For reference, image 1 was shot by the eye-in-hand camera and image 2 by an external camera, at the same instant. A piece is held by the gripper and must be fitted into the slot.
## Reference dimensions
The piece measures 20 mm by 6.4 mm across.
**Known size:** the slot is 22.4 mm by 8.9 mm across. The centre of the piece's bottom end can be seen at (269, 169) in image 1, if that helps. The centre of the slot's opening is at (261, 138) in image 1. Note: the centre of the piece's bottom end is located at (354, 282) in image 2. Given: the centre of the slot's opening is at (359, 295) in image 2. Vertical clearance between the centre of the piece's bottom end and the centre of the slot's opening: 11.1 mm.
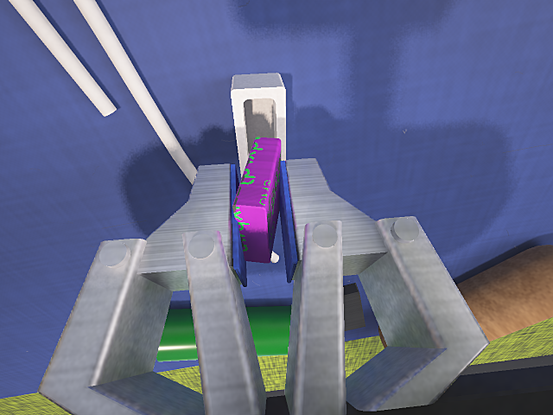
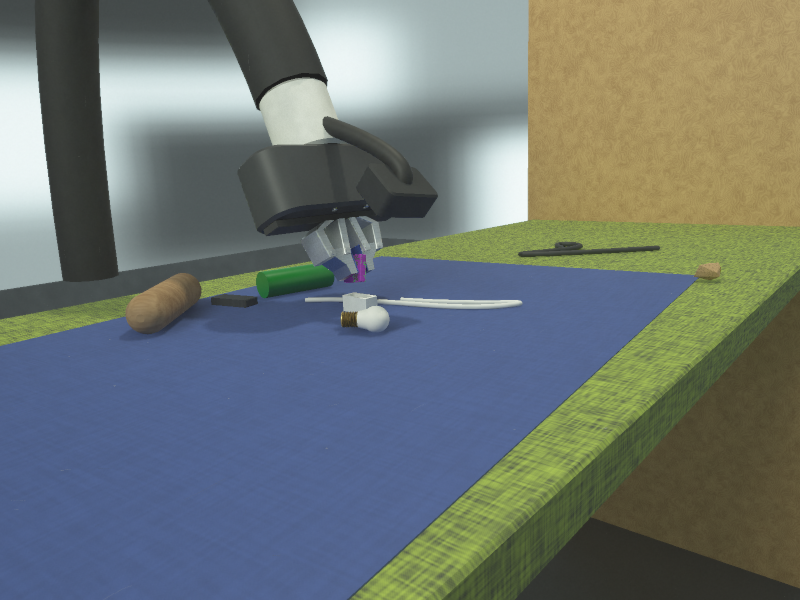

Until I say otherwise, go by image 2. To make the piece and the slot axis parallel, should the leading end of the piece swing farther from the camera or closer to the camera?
farther
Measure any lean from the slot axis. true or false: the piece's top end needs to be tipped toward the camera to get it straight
true
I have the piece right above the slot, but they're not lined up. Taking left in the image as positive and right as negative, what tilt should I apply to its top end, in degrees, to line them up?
4°
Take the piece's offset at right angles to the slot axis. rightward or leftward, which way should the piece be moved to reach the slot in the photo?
rightward
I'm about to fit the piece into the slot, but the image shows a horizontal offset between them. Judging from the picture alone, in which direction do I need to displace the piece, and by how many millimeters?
Right, 3.4 mm.
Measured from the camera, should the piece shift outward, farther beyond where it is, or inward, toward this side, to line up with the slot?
Inward
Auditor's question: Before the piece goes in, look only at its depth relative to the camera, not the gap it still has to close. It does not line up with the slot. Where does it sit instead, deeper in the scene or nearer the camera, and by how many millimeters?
Deeper in the scene, 1.6 mm
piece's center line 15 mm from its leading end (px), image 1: (259, 212)
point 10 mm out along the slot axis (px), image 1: (263, 156)
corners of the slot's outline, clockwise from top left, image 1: (241, 99), (275, 97), (277, 171), (249, 173)
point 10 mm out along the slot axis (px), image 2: (359, 283)
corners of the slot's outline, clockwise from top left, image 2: (346, 295), (354, 293), (373, 296), (365, 298)
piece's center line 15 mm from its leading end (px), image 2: (355, 264)
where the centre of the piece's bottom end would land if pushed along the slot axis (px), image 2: (355, 295)
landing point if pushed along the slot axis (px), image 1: (266, 149)
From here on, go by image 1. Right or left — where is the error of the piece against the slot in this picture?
Right
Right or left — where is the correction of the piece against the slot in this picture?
Left
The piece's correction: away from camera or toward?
Toward the camera.
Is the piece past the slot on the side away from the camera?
Yes
